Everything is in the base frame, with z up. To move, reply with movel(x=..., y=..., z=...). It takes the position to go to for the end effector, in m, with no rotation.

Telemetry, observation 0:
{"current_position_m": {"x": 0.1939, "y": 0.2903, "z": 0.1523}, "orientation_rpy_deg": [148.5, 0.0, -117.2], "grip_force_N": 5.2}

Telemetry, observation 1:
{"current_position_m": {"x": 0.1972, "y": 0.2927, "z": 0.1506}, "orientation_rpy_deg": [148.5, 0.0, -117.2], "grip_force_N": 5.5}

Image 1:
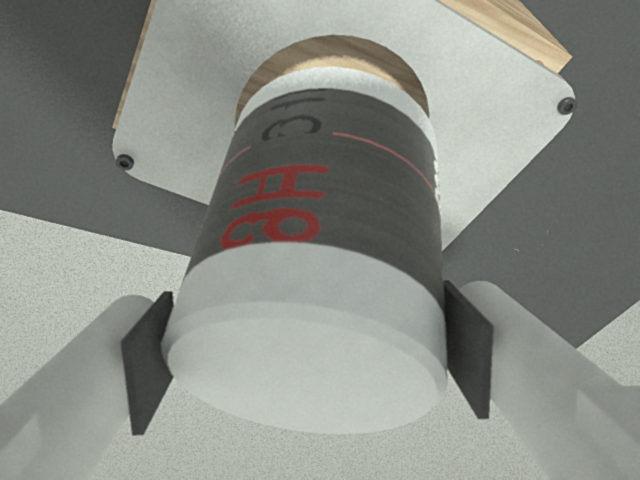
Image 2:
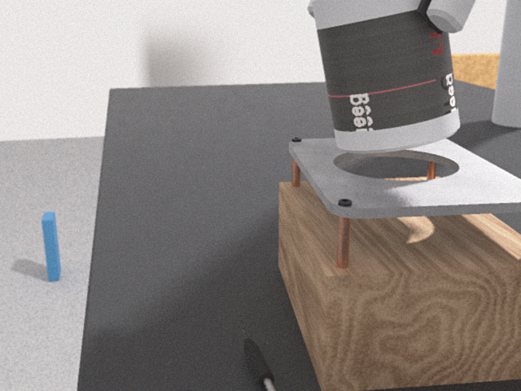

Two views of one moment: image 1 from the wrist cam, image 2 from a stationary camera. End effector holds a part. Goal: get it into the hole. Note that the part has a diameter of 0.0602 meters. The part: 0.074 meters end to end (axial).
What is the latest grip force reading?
5.5 N
